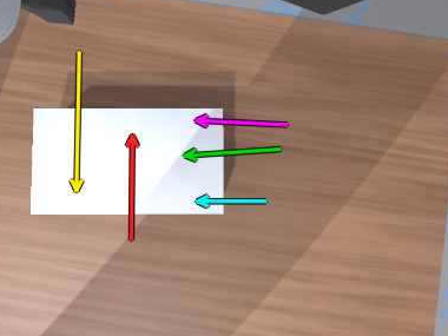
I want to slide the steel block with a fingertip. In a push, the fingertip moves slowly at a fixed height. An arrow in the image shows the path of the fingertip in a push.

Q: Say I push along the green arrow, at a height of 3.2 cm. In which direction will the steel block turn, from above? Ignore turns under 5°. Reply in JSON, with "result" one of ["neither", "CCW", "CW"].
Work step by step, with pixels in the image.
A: The push goes from [279, 149] to [185, 155].
In the image, it goes mostly left.
The center of mass is at [133, 160].
The push's line passes through the center of mass.
Pushing left, through the center of mass, slides it with almost no turn.
Answer: {"result": "neither"}
